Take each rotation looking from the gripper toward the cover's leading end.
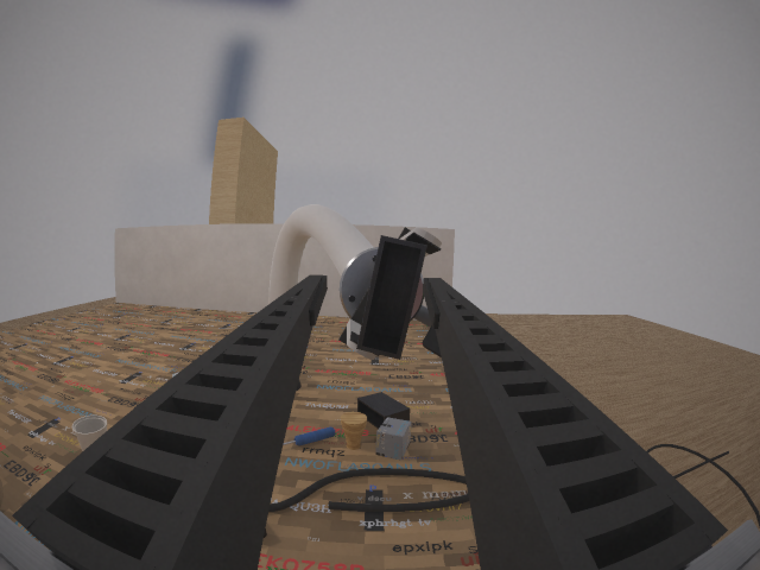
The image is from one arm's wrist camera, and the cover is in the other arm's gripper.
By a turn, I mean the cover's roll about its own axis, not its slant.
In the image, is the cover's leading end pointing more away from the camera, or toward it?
toward

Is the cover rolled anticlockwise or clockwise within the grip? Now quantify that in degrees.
clockwise, 17 degrees
